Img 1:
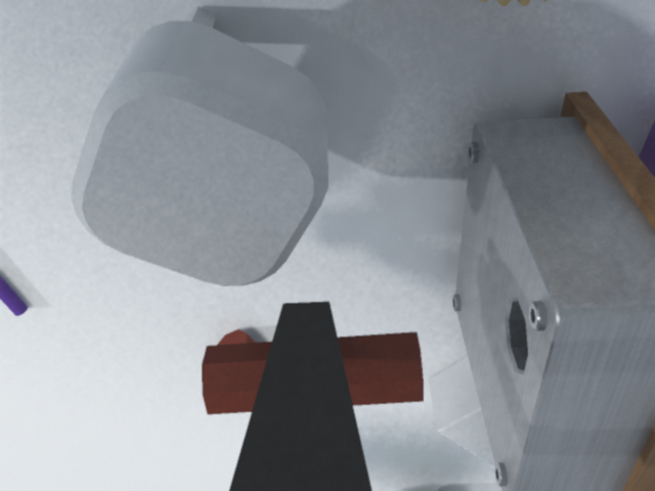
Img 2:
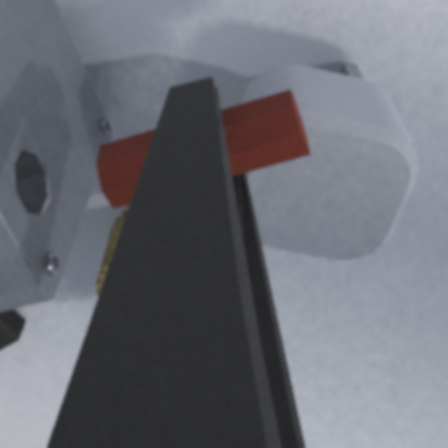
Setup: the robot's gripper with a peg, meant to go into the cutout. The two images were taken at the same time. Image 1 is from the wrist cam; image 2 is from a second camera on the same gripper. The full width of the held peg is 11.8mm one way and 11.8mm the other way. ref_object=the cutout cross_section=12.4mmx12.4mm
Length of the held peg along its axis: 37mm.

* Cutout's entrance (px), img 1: (515, 335)
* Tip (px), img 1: (419, 366)
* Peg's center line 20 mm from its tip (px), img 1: (305, 374)
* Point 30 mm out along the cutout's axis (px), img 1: (350, 343)
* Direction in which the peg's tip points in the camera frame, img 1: [1.00, -0.07, -0.04]
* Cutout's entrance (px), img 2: (33, 181)
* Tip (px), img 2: (111, 176)
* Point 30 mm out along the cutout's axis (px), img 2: (174, 145)
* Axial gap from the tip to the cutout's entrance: 18.3 mm
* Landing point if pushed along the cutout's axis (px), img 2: (23, 198)
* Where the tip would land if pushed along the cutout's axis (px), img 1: (523, 361)

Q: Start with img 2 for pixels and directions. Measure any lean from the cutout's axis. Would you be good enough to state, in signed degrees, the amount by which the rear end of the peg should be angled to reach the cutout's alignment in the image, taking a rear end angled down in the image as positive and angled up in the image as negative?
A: +1.7°

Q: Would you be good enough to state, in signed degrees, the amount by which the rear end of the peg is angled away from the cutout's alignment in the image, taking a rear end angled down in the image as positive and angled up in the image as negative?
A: -1.7°

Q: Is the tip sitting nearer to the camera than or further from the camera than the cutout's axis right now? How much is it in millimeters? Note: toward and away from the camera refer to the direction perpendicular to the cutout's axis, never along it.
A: 5.1 mm nearer

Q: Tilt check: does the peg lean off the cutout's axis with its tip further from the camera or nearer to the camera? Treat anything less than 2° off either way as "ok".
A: ok

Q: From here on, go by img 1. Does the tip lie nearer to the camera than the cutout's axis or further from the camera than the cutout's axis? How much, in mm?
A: 3.3 mm nearer

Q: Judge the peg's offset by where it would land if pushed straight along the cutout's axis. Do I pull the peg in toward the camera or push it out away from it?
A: Push it out away from the camera, 3.3 mm.

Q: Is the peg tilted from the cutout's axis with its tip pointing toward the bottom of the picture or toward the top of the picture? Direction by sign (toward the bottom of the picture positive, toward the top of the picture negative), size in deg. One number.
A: -0.9

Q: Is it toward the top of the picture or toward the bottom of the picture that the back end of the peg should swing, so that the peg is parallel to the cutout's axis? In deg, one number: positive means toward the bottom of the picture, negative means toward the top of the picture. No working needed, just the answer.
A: -0.9

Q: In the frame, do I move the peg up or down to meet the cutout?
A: up

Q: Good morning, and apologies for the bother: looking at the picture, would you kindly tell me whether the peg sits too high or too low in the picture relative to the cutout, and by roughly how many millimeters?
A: Too low, by 4.6 mm
